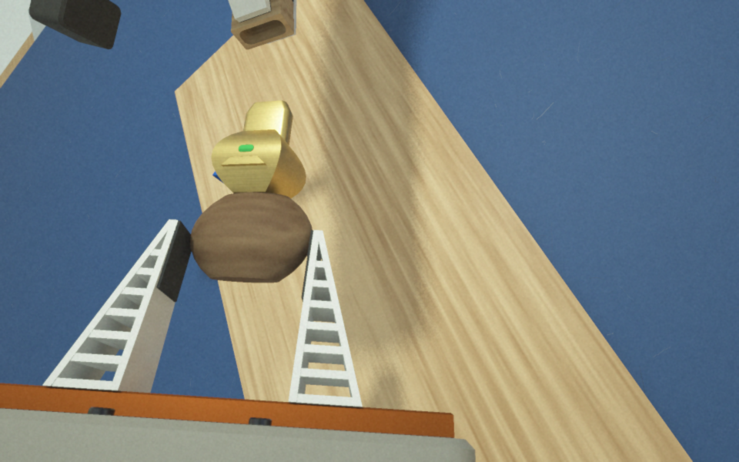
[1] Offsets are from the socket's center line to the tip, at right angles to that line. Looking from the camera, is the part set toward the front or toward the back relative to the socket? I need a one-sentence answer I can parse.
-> It is set toward the back.

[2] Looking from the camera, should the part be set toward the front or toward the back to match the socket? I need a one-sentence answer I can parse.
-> It should be set toward the front.

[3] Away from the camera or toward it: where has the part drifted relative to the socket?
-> Away from it

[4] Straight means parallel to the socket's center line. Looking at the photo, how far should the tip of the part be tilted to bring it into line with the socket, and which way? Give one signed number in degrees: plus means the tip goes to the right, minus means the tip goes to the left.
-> -7°

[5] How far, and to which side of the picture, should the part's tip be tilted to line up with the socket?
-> 7° to the left

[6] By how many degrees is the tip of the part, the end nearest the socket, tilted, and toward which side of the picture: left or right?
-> 7° to the right

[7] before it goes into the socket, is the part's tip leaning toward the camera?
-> yes

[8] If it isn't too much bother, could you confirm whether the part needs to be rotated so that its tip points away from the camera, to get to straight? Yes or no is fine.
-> Yes

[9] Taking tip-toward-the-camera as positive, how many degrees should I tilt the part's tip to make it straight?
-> -4 degrees

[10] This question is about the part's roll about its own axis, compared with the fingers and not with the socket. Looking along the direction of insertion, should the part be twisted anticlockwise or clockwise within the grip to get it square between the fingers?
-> clockwise

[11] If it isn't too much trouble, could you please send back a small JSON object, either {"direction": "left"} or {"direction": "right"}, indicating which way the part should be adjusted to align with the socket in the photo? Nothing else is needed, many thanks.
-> {"direction": "left"}

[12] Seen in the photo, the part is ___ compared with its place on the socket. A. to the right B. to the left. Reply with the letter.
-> A

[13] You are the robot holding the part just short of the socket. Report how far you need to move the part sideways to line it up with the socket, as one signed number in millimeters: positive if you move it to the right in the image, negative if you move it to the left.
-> -3.5 mm

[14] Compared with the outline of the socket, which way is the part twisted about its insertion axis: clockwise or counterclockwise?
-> It's twisted clockwise.
